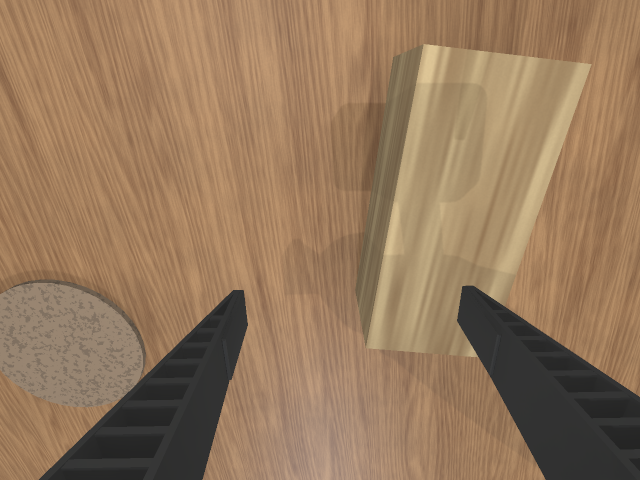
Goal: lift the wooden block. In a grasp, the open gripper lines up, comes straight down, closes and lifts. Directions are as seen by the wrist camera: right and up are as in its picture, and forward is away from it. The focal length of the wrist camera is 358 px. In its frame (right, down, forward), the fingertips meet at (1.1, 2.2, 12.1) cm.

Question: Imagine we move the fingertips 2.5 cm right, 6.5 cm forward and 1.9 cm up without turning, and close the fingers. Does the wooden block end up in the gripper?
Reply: No.

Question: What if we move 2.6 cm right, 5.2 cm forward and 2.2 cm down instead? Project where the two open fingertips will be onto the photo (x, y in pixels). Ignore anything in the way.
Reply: (321, 333) and (470, 331)

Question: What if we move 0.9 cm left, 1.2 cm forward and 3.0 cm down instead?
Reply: (229, 381) and (423, 378)
